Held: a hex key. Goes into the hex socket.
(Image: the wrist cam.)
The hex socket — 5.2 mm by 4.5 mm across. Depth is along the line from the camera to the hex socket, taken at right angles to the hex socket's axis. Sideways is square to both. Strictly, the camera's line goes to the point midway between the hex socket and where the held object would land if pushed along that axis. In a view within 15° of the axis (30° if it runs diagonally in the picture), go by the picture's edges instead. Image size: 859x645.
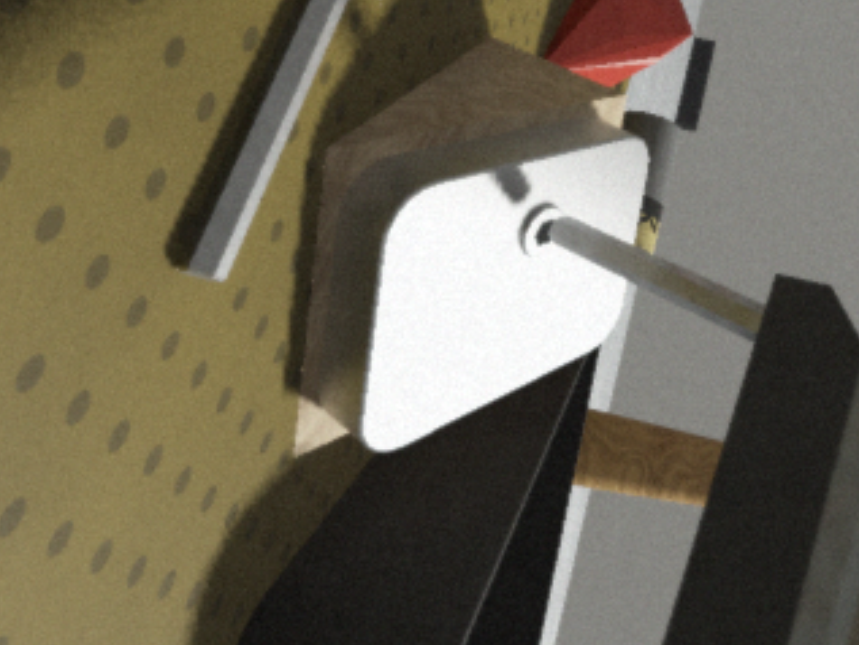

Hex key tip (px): (558, 228)
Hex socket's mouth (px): (545, 232)
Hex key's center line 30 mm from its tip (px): (709, 300)
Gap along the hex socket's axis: 3 mm
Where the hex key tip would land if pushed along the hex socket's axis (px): (543, 220)
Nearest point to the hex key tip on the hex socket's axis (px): (560, 241)
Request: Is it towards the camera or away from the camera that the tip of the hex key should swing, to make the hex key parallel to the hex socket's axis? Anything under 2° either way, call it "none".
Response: Towards
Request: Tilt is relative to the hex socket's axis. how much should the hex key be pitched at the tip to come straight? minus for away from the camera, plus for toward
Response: +5°
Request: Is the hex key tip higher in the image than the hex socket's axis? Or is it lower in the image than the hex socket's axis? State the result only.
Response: Higher
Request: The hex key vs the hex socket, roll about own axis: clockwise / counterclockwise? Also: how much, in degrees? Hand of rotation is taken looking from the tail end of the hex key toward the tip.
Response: Unclear from this view: probably between 8° clockwise and 26° counterclockwise. A closer look or another angle would help.
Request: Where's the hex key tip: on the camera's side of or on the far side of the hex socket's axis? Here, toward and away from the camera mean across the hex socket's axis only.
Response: Camera's side
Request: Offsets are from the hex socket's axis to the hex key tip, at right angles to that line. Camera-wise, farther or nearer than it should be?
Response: Nearer
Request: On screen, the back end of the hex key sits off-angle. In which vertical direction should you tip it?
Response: Down
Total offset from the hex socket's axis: 2 mm
